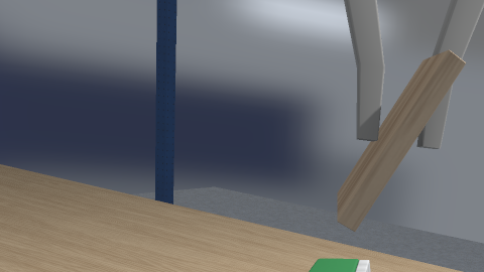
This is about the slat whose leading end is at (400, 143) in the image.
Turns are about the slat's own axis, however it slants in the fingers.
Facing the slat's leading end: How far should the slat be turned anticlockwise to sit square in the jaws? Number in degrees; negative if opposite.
27
